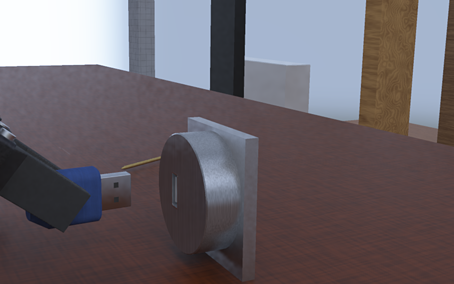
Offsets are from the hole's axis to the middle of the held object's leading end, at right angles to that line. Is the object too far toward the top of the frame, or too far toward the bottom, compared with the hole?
Too far toward the top
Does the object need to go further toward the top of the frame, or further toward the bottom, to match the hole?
Further toward the bottom
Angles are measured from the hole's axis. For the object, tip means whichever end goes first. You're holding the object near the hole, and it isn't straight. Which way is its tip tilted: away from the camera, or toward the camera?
away
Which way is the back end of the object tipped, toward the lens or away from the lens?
Toward the lens
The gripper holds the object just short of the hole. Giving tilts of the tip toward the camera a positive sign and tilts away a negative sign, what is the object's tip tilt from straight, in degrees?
-5°
